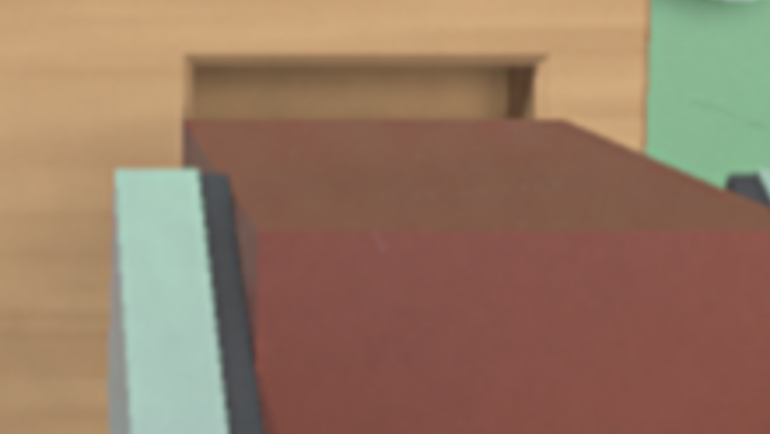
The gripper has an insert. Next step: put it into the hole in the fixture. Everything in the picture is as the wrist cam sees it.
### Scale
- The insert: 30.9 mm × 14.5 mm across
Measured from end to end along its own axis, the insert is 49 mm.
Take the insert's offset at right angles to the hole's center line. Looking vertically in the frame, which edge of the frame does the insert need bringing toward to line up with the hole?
The top edge
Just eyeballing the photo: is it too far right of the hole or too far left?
It's too far left.
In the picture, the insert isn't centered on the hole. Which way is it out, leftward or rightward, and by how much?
Leftward, 4 mm
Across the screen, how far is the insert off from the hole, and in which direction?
4 mm to the left
